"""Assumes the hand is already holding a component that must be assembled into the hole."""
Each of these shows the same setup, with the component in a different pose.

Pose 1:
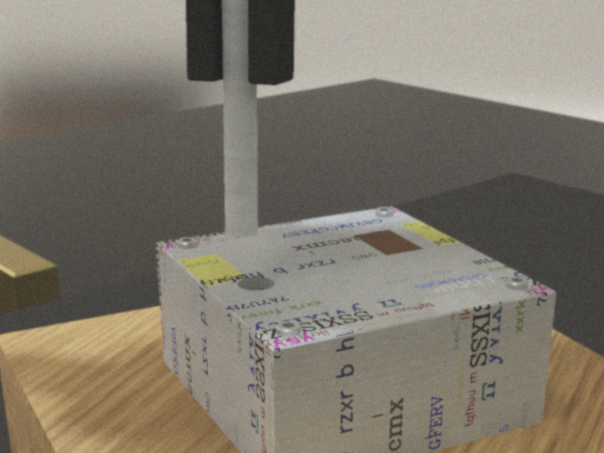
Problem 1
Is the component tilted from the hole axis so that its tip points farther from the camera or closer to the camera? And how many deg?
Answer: Closer, 3°
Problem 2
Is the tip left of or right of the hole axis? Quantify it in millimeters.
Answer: Left, 2.6 mm
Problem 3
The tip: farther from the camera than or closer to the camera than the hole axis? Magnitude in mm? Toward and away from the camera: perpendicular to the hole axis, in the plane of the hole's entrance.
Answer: Farther, 1.6 mm

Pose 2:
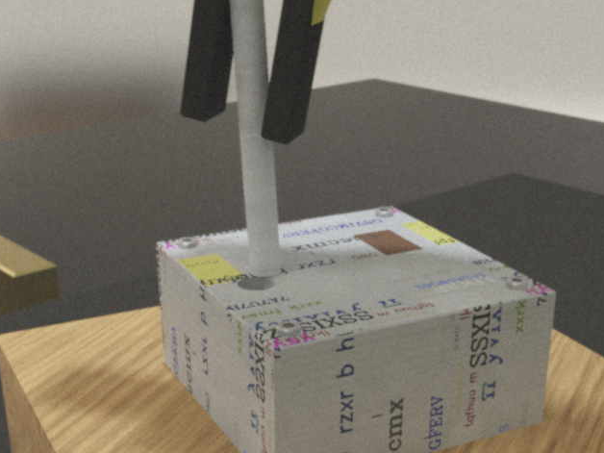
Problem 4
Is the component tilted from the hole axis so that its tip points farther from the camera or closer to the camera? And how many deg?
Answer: Closer, 1°
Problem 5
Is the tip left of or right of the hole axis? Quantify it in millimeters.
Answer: Right, 2.0 mm
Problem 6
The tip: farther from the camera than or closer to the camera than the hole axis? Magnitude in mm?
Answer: Farther, 6.1 mm

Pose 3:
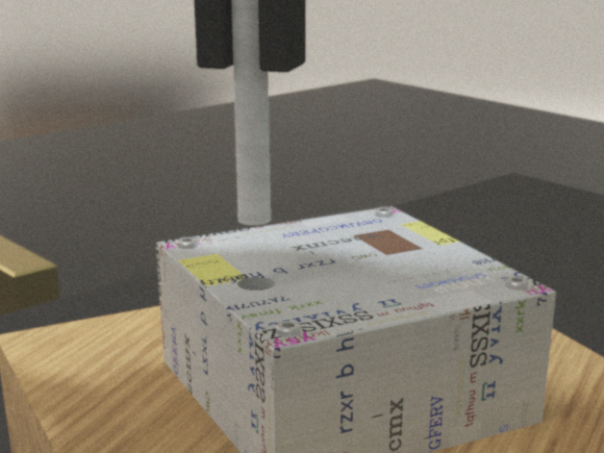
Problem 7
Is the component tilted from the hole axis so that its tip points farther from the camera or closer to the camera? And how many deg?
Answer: 0°
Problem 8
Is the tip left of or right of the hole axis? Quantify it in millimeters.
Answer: 0.0 mm
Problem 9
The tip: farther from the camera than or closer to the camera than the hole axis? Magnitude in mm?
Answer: 0.0 mm

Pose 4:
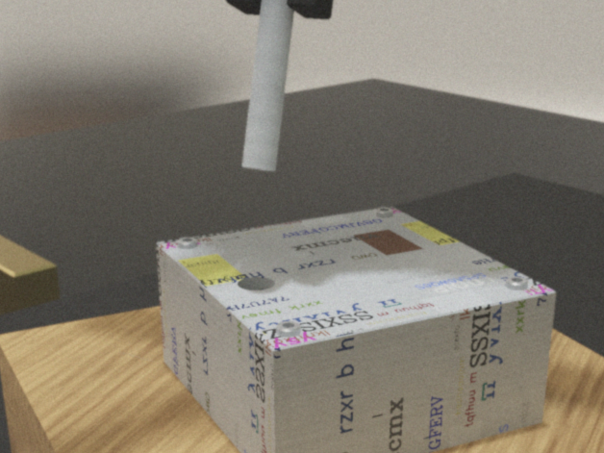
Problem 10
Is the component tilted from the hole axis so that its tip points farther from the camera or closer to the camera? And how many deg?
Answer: Closer, 17°
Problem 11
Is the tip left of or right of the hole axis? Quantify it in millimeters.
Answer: Right, 1.0 mm
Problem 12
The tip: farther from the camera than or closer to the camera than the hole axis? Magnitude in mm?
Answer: Closer, 1.2 mm

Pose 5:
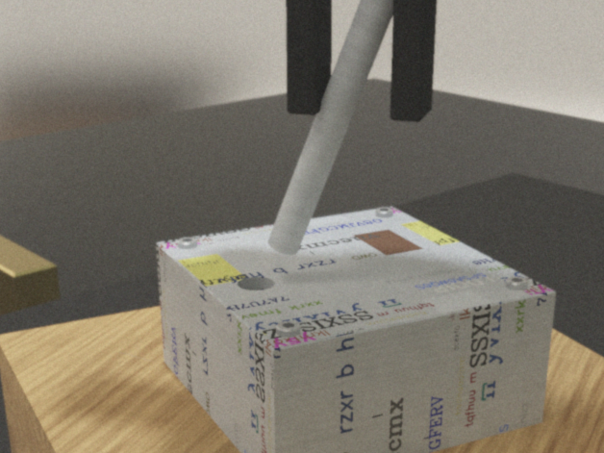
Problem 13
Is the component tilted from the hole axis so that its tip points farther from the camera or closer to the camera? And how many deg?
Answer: Farther, 7°
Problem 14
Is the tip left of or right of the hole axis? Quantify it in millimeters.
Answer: Right, 5.5 mm
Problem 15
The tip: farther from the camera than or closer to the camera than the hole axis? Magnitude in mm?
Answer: Farther, 1.2 mm

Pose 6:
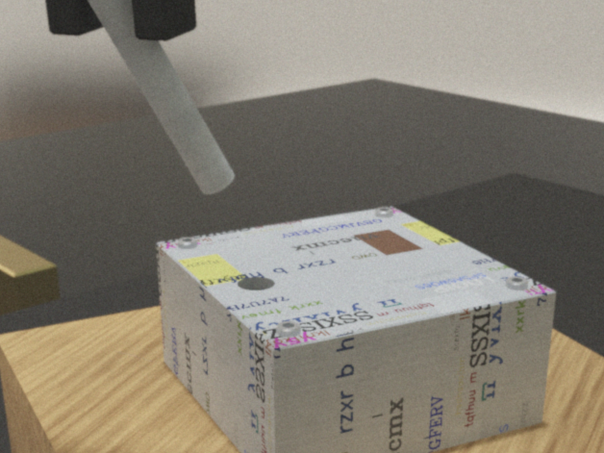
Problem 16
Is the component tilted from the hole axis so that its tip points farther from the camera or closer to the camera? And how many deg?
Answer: Farther, 14°
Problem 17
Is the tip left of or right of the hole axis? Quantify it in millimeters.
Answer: Left, 6.5 mm
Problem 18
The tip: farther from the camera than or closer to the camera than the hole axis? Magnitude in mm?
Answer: Closer, 19.0 mm

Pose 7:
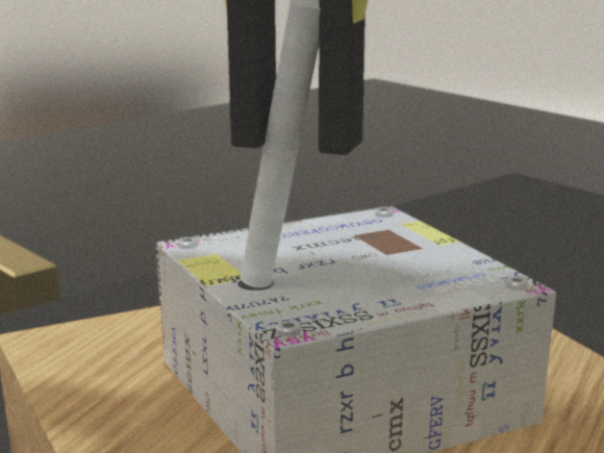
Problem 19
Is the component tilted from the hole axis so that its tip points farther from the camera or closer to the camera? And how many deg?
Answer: Farther, 11°
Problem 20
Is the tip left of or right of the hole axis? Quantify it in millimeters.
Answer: 0.0 mm
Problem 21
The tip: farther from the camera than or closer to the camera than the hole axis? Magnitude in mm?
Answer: Farther, 0.2 mm

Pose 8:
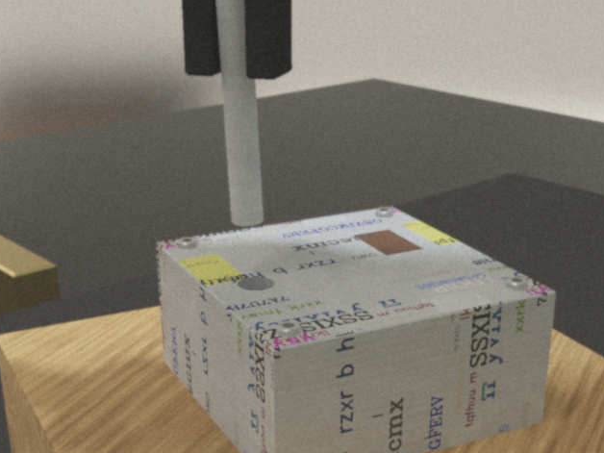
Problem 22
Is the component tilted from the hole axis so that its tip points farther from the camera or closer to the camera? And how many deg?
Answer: Farther, 5°
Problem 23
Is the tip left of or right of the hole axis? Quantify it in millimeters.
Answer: Left, 1.4 mm
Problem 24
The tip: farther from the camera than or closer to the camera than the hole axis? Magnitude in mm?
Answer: Farther, 5.9 mm
